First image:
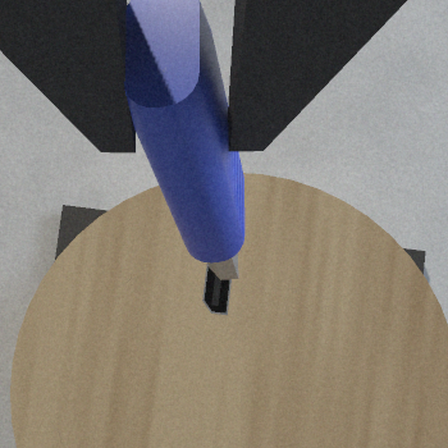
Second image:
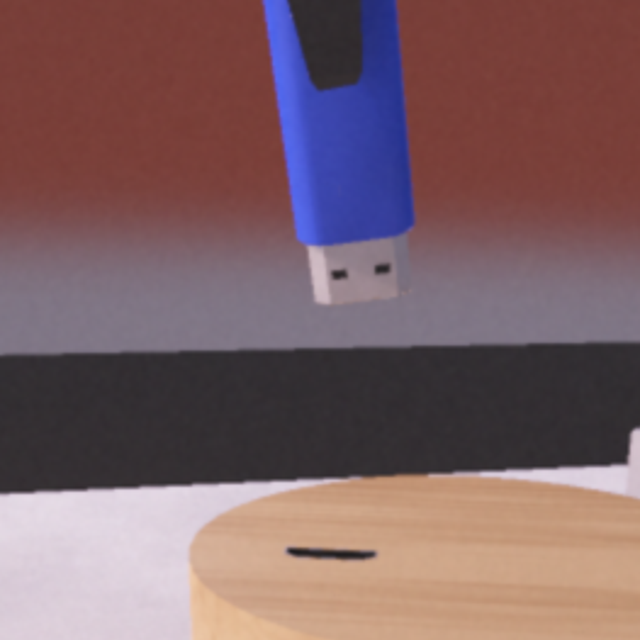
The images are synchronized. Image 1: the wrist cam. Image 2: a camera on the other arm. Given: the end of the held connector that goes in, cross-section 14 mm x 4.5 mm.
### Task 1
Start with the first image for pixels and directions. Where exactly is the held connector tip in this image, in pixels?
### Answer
(223, 238)
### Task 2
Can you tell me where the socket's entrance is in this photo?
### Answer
(218, 278)
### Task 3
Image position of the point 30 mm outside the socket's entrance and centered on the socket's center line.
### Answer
(230, 231)
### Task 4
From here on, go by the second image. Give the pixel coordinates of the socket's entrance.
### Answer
(330, 554)
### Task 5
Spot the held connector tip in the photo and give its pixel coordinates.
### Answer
(363, 296)
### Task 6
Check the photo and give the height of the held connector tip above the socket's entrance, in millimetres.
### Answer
39.9
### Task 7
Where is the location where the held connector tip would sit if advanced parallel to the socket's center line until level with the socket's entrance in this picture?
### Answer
(358, 558)
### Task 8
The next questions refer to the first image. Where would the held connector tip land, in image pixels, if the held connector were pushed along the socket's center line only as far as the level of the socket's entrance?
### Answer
(209, 298)
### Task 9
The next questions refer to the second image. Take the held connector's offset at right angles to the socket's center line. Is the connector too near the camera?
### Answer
Yes
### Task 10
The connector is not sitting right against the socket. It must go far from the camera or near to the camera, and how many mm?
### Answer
Far from the camera, by 1.8 mm.
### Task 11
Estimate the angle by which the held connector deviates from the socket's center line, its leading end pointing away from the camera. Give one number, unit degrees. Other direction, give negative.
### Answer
13
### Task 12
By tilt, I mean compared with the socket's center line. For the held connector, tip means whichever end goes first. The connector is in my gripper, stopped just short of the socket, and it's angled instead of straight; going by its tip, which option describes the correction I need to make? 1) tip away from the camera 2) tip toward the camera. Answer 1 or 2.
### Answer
2
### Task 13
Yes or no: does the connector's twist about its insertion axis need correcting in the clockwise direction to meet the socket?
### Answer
Yes
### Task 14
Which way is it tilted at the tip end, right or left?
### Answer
right
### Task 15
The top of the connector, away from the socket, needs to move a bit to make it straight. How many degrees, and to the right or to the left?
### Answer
8° to the right
